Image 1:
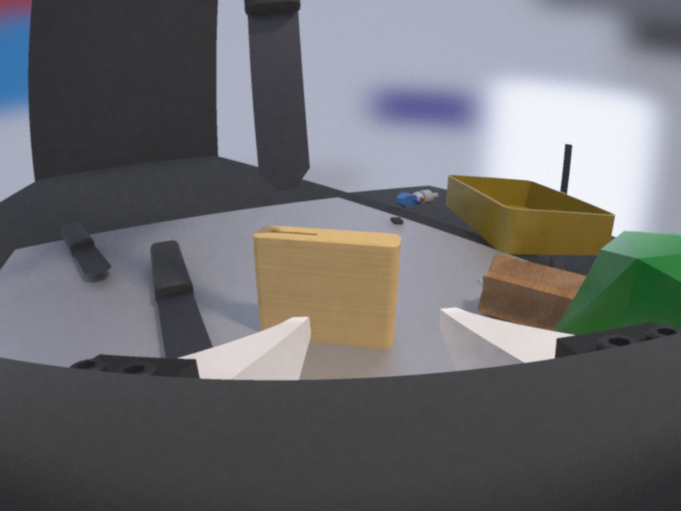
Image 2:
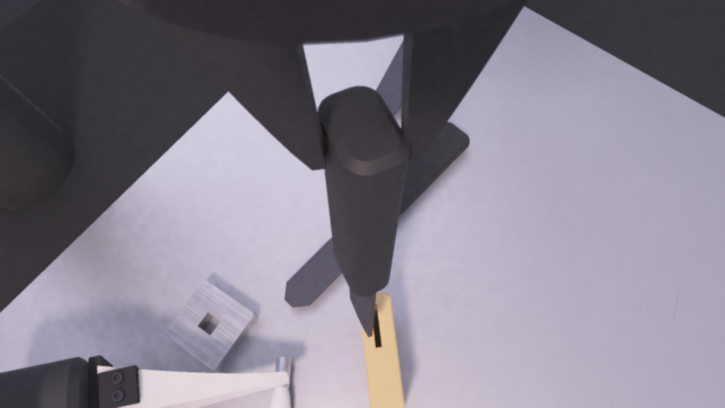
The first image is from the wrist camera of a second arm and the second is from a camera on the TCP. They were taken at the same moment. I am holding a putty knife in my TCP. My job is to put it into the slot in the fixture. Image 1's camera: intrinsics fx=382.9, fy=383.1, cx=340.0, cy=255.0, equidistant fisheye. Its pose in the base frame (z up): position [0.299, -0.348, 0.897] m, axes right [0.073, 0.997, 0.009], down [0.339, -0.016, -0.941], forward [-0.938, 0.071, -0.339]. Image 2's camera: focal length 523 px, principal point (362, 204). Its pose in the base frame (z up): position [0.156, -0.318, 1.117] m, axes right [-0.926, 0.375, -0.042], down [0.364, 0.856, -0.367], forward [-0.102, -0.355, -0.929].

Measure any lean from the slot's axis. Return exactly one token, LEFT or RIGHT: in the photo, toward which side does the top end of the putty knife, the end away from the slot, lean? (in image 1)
LEFT
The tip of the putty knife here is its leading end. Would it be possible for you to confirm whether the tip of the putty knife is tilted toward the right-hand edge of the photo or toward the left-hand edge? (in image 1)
It is tilted toward the right-hand edge.
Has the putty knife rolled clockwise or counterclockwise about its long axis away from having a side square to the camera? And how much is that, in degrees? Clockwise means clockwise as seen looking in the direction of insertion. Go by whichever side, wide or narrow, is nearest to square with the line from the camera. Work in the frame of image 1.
clockwise, 1°
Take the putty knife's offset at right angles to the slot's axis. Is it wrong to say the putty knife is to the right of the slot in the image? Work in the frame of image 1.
Yes
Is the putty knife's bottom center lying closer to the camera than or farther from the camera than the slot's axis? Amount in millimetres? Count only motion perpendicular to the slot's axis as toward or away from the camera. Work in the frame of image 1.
closer, 6.5 mm
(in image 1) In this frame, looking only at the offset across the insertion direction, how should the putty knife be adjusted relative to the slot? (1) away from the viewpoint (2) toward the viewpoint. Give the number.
1
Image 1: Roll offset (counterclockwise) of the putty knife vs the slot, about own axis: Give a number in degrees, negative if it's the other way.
19
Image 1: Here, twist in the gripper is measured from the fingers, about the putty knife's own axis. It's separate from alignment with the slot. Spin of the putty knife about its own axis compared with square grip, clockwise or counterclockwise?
counterclockwise
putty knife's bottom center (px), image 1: (286, 190)
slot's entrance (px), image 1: (292, 232)
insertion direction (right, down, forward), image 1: [-0.01, 0.94, 0.34]
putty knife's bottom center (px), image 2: (360, 321)
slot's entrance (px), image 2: (376, 325)
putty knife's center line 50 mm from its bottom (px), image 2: (361, 287)
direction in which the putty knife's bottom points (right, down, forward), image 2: [-0.01, 0.46, 0.89]
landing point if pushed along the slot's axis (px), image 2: (362, 327)
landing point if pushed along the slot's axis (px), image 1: (287, 237)
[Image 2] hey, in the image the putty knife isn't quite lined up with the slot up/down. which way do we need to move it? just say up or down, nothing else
up
